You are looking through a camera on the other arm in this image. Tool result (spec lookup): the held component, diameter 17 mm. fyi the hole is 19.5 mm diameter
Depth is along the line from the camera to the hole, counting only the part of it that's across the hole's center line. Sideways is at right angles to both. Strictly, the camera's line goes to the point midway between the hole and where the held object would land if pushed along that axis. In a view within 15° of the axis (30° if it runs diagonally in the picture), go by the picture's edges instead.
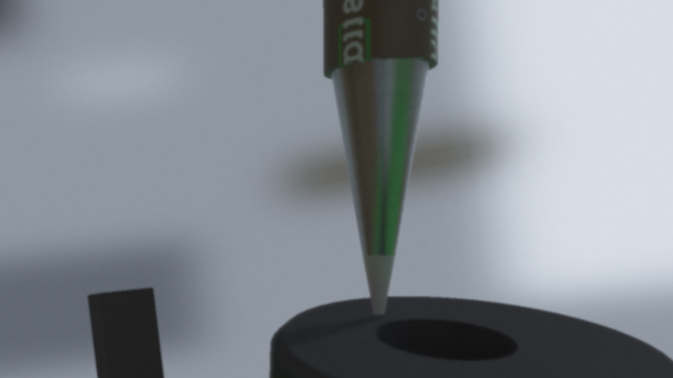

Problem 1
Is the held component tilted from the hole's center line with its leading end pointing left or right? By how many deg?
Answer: right, 4 deg
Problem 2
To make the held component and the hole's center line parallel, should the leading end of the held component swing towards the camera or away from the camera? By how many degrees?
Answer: away, 7 deg
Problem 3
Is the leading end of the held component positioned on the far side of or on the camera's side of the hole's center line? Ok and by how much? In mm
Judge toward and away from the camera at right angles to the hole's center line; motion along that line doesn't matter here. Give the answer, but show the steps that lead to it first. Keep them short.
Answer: Leading end at (378, 313), hole at (443, 337)
Gap along the axis ≈ 0.7 mm
Pushed straight in, it lands at (378, 317)
Its miss has a component of 14.2 px away from the camera
Scale that way ≈ 1.83 px/mm
Offset = 14.2 / 1.83 = 7.8 mm
=> far side, 7.8 mm
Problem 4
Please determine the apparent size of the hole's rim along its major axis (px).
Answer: 143 px
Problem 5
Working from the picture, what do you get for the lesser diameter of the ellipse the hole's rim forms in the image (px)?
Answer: 39 px
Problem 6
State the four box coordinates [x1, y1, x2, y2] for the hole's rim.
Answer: [375, 318, 517, 360]
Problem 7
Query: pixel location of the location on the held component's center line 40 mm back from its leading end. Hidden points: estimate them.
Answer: (379, 60)
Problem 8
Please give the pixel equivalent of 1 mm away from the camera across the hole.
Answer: 2.0
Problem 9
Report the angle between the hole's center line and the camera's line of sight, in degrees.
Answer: 73 deg
